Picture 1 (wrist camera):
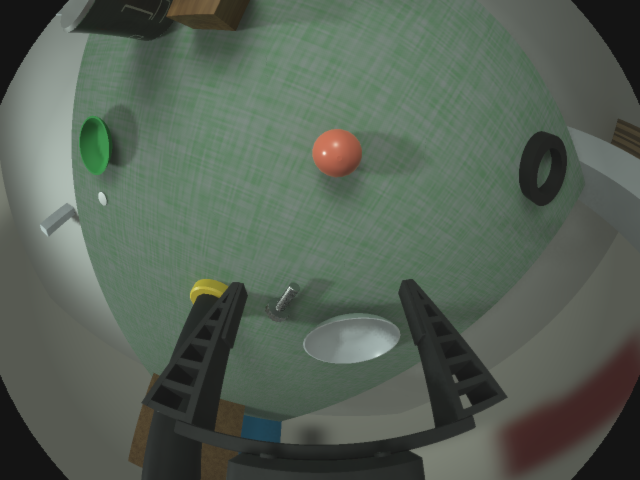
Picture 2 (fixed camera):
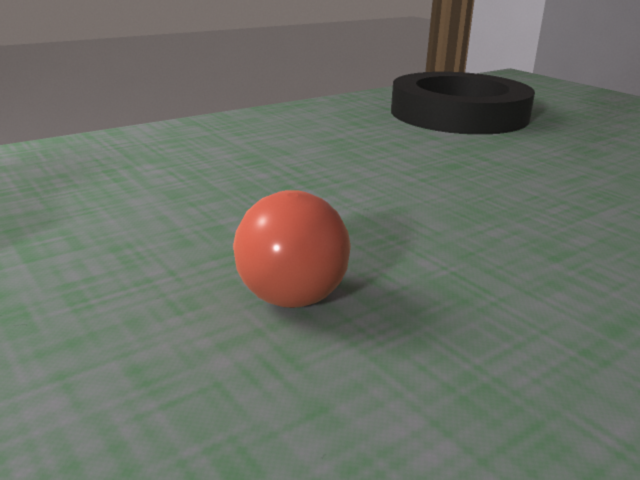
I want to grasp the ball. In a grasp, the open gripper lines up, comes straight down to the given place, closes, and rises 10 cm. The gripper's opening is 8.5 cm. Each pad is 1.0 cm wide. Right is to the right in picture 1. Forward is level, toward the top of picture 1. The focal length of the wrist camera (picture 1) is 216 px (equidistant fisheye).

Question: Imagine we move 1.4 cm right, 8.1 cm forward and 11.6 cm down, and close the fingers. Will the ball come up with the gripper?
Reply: No
